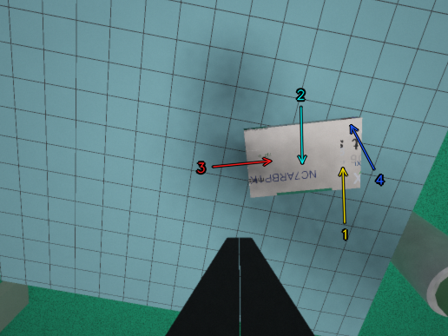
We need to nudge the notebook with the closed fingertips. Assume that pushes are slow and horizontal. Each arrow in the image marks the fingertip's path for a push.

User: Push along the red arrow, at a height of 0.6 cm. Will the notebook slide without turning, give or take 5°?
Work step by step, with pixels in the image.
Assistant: The push goes from [213, 166] to [270, 161].
In the image, it goes mostly right.
The center of mass is at [302, 158].
The push's line passes through the center of mass.
Pushing right, through the center of mass, slides it with almost no turn.
Answer: Yes.
